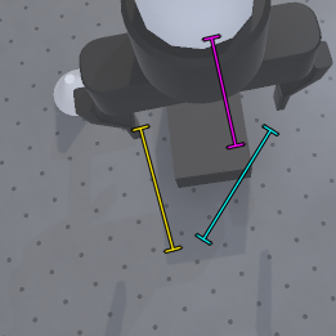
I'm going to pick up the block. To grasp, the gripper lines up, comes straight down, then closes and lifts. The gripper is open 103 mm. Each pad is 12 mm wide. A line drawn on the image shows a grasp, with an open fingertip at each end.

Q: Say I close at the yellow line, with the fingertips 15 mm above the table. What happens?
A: The fingers miss it, and close on air.
